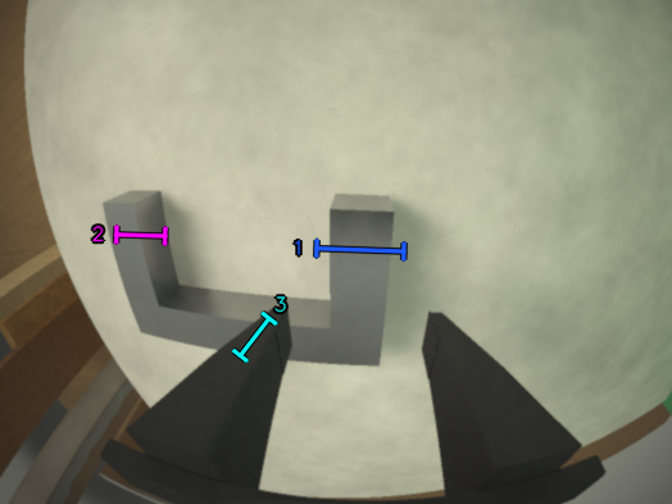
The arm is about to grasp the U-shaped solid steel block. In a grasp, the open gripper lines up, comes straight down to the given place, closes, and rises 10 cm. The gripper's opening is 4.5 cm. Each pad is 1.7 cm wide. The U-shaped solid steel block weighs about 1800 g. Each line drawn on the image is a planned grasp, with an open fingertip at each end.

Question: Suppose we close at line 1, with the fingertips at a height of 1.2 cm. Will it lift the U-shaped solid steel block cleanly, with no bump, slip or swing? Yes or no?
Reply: No
